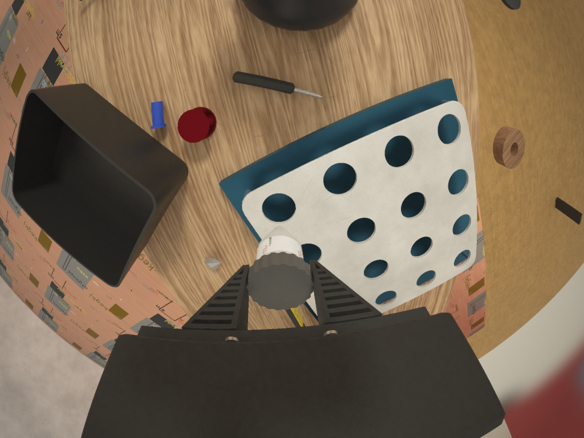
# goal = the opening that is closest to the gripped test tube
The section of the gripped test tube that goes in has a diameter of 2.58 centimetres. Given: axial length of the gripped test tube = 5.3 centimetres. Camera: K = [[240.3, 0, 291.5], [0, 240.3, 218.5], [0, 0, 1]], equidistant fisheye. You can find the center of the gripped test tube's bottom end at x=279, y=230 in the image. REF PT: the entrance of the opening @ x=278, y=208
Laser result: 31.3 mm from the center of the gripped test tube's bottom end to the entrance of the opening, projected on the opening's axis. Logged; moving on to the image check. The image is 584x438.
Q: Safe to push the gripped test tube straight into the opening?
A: Yes. It's lined up and straight, so slide it straight in.
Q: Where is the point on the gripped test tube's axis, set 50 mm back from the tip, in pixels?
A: x=280, y=284
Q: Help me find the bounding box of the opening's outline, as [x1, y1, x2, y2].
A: [261, 193, 295, 223]
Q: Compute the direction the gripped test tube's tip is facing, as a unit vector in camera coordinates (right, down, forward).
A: [-0.05, -0.49, 0.87]
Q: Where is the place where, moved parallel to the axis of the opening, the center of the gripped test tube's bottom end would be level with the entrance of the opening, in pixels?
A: x=278, y=208
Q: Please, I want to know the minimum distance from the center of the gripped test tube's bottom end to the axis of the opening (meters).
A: 0.0002 m
